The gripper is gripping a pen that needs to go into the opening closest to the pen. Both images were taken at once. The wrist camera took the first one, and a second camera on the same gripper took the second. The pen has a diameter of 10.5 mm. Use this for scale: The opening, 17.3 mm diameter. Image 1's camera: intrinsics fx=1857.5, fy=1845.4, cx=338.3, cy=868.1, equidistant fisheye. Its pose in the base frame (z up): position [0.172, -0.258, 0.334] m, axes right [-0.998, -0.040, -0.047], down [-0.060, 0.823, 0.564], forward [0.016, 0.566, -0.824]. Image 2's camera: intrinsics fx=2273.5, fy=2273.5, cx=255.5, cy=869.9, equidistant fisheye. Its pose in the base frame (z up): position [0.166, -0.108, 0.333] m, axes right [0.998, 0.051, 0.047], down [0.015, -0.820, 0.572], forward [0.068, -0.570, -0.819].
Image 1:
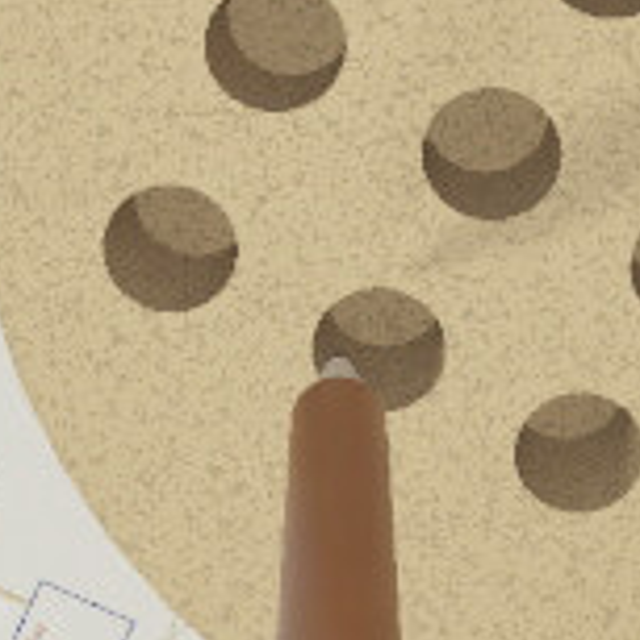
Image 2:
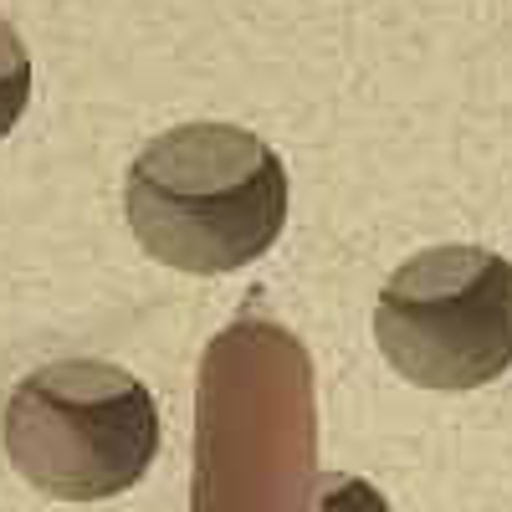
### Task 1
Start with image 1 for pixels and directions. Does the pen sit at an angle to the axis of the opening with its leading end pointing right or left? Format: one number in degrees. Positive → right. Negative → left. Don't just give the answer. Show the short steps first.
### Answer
Leading end at (338, 354)
50 mm back along its center line: (338, 519)
If it were straight, that would be at (314, 516)
The difference has a component of 24.6 px right
At about 10.42 px/mm, that's 24.6 / 10.42 = 2.4 mm
Its back end leans asin(2.4 / 50) = 3° that way, so its leading end points left
Answer: -3
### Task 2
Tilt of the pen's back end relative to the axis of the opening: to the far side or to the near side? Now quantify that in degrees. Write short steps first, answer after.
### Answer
If it were straight, the pen would be seen about 19° from end-on
It's seen about 19° from end-on
Its back end leans 19 - 19 = 0°
Answer: 0°
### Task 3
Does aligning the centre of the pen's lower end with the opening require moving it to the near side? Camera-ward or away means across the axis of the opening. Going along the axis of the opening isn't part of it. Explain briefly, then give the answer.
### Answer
Image 1: leading end at (338, 354), opening at (379, 350)
Image 2: leading end at (255, 287), opening at (206, 198)
Let g be the gap along the axis, d the offset away from image 1's camera, and s the offset to the right in image 1
s ≈ -4.9 mm
In image 1 it looks 0.8 mm out along the axis: 0.32 g + 0.95 d + 0.03 s = 0.8
In image 2 it looks 9.3 mm out along the axis: 0.31 g - 0.93 d - 0.18 s = 9.3
Solving: g = 15.0 mm, d = -4.1 mm
Answer: no
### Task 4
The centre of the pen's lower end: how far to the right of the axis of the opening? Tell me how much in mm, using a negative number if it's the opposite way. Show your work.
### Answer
Leading end at (338, 354), opening at (379, 350)
Gap along the axis ≈ 15.0 mm
Pushed straight in, it lands at (344, 317)
Its miss has a component of 38.4 px left
Scale that way ≈ 7.82 px/mm
Offset = 38.4 / 7.82 = 4.9 mm
Answer: -4.9
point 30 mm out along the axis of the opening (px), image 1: (371, 432)
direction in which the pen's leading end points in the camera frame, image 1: [0.00, -0.57, 0.82]
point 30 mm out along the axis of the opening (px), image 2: (215, 298)
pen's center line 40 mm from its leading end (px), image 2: (255, 450)
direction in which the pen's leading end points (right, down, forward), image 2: [0.00, -0.57, 0.82]
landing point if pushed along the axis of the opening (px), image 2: (249, 238)
